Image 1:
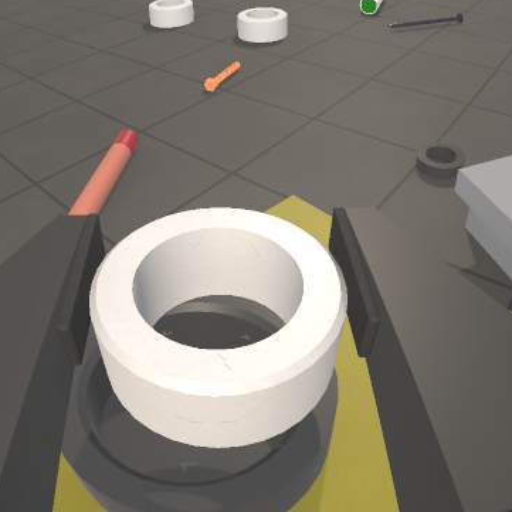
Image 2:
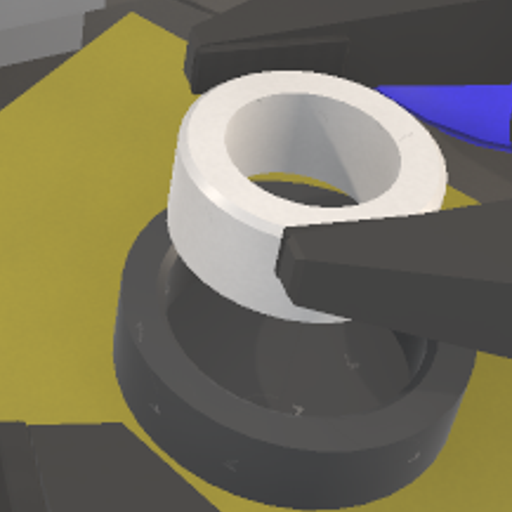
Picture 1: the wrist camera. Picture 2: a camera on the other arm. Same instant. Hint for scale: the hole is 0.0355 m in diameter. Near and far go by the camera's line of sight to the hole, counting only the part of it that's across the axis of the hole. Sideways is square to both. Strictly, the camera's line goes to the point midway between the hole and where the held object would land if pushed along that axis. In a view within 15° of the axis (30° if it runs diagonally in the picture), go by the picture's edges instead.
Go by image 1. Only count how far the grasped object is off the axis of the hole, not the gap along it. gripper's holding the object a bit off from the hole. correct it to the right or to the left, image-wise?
to the left
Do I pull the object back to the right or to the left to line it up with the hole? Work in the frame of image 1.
left
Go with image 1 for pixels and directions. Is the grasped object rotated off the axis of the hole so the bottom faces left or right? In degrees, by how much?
3° left
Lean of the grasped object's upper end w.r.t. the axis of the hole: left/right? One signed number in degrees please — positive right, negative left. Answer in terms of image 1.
3
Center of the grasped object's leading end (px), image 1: (219, 348)
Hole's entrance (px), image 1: (190, 383)
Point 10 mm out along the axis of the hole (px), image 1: (183, 348)
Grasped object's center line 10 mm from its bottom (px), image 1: (218, 305)
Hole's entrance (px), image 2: (295, 304)
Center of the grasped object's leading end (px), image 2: (293, 228)
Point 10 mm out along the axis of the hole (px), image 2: (307, 257)
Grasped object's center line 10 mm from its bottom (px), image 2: (305, 175)
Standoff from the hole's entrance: 10 mm
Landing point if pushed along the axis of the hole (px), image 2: (282, 274)
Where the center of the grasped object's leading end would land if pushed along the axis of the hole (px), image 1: (223, 382)
